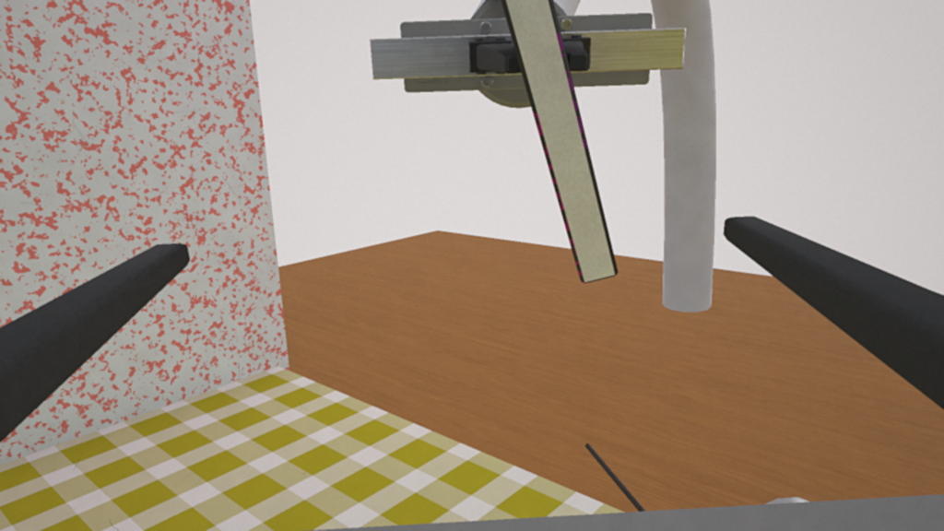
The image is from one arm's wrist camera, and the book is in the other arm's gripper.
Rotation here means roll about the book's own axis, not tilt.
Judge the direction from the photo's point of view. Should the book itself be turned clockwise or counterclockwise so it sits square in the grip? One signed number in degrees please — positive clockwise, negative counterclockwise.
16
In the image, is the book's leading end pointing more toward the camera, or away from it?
toward
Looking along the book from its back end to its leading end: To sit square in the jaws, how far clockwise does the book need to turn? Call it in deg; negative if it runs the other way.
-16
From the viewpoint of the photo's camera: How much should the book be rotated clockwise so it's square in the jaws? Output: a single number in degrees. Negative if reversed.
16
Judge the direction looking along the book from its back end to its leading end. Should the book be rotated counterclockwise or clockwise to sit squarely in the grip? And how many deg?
counterclockwise, 16 degrees
